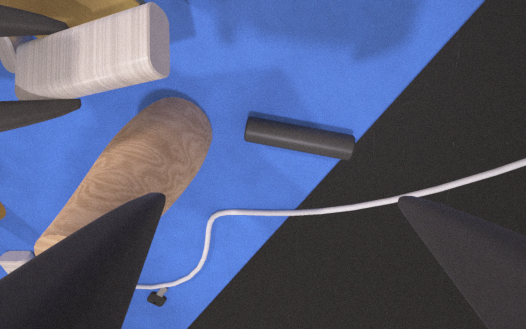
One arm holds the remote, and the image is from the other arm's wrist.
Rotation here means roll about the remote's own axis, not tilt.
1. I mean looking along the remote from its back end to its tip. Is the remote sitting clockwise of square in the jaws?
No
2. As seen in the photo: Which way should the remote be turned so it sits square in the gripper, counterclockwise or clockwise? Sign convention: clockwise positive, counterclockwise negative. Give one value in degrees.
-11.8
